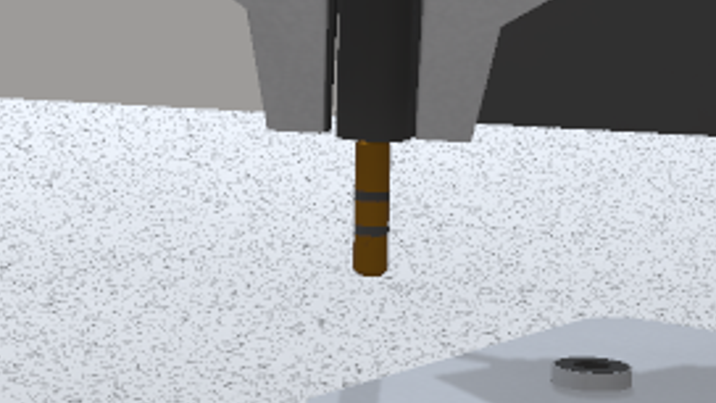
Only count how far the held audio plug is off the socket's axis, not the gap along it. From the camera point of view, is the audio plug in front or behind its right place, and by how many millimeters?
Behind, 16 mm
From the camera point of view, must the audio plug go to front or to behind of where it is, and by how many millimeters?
To front, 16 mm
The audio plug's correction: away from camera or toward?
Toward the camera.
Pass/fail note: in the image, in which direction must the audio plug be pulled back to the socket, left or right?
Right
